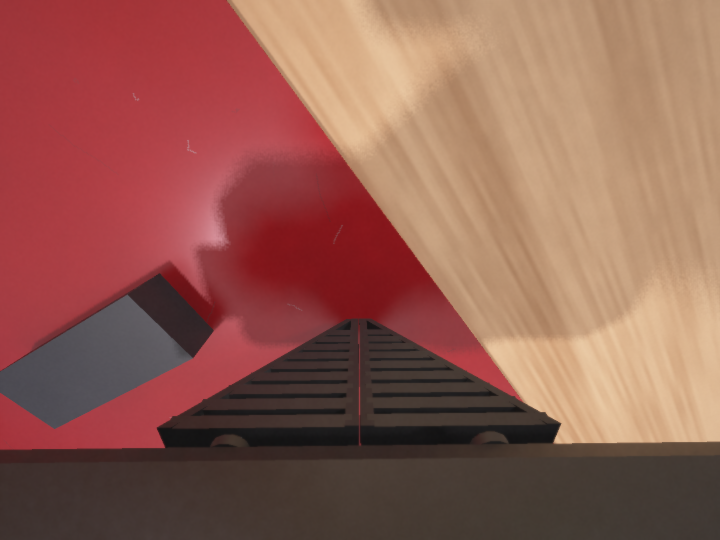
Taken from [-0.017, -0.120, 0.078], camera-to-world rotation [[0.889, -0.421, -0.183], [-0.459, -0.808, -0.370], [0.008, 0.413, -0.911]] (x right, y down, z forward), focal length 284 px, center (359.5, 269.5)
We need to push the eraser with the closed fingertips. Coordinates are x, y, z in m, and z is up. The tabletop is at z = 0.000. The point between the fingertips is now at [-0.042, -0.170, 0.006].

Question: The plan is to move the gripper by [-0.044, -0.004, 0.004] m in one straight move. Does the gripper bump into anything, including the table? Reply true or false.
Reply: false

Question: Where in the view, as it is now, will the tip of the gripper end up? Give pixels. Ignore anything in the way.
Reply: [245, 405]

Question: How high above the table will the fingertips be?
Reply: 0.010 m
